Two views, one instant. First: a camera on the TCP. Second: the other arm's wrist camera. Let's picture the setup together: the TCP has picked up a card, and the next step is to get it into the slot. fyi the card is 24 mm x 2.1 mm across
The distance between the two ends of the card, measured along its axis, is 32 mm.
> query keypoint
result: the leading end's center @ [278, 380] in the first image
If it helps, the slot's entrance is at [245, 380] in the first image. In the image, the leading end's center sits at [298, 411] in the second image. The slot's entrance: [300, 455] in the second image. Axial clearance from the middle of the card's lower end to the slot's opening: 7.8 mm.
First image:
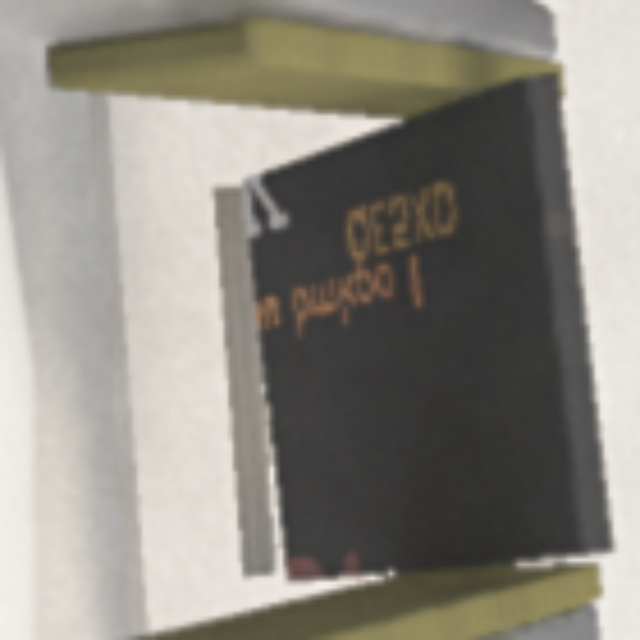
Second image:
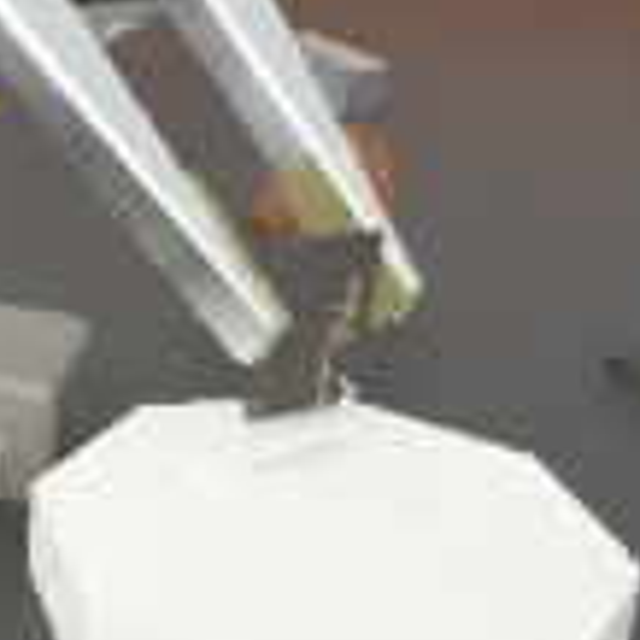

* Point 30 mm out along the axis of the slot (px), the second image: [320, 296]
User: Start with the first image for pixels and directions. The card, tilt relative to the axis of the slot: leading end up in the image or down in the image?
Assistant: Down
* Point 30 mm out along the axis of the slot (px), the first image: [502, 366]
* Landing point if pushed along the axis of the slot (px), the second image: [293, 451]
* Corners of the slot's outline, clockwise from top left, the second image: [242, 469], [346, 437], [356, 443], [251, 475]
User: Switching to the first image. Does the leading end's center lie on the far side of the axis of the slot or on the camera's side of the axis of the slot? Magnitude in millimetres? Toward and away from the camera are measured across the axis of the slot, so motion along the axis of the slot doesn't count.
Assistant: 1.8 mm to the camera's side
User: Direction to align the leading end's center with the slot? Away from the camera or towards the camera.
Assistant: Away
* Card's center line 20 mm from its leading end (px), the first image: [448, 341]
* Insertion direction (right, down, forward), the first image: [-0.57, 0.03, 0.82]
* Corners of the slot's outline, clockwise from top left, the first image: [212, 185], [248, 183], [277, 574], [242, 578]
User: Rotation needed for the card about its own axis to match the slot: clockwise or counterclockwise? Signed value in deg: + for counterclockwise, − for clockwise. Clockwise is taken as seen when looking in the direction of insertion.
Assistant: 0
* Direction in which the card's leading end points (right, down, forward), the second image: [-0.11, 0.94, 0.34]
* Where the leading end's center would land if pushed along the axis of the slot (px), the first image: [219, 383]
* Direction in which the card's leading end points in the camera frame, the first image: [-0.56, 0.11, 0.82]
